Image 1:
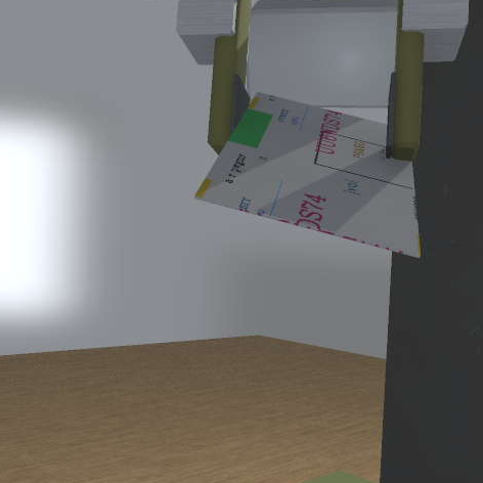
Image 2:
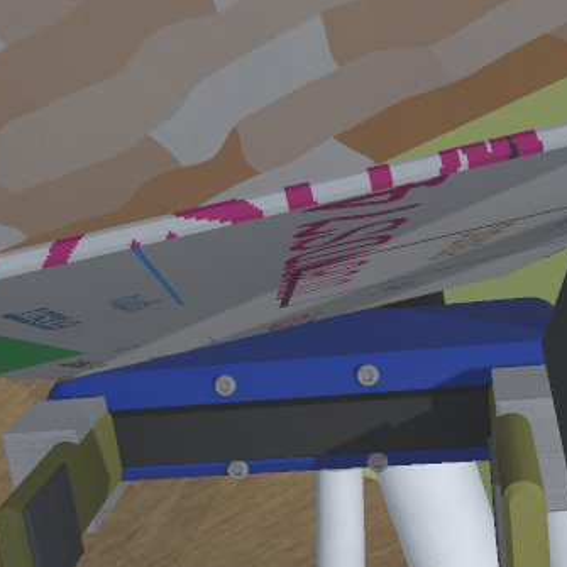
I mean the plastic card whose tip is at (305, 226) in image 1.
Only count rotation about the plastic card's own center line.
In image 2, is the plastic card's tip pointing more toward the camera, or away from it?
Away
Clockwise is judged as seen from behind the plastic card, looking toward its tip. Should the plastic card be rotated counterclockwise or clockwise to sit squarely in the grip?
Clockwise
